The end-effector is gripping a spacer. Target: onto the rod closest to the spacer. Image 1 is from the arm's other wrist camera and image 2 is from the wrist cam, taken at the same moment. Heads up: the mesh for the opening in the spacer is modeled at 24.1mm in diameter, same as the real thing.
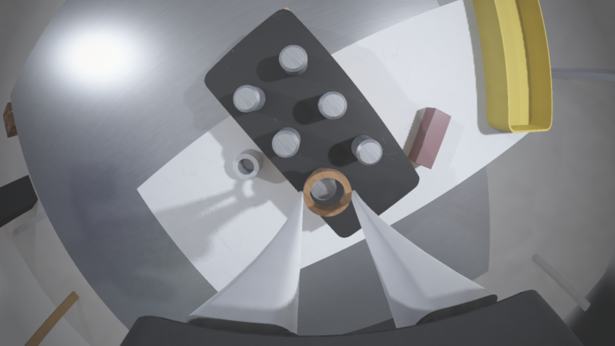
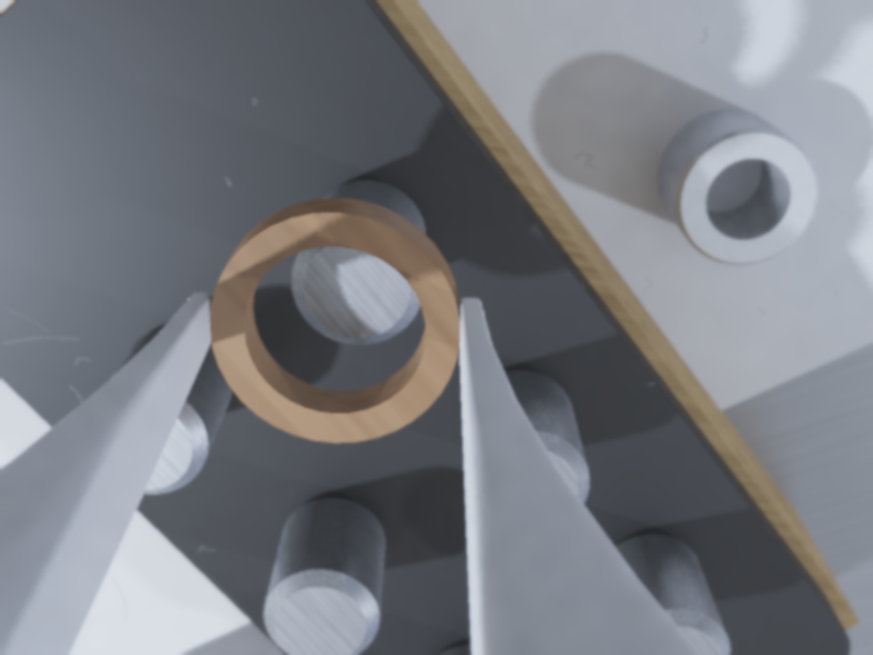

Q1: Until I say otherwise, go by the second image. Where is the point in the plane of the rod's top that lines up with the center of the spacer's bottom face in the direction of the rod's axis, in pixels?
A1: (344, 295)

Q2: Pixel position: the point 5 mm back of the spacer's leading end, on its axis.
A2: (336, 327)

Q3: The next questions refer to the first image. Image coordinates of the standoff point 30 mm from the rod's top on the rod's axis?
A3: (326, 206)

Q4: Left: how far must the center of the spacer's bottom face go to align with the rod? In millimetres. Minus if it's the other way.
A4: 2.0

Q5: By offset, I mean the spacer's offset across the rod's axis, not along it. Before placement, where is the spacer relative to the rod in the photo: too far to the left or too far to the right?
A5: It's too far to the right.

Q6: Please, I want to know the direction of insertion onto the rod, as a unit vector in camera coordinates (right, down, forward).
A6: [0.01, -0.29, 0.96]

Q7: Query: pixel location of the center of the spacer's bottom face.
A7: (326, 191)

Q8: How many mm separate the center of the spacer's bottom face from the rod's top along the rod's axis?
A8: 6.6 mm

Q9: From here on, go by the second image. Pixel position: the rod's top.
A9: (356, 288)

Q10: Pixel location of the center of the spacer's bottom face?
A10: (340, 312)

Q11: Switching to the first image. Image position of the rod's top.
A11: (323, 189)

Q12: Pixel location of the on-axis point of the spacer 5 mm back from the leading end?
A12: (327, 193)

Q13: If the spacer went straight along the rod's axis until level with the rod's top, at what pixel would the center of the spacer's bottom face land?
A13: (326, 187)

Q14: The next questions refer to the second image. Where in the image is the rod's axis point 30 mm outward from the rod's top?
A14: (338, 379)

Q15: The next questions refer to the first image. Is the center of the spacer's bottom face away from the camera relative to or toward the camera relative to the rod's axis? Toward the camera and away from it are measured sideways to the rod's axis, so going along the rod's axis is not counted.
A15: toward

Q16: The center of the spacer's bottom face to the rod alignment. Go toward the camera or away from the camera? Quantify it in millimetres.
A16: away, 0.8 mm
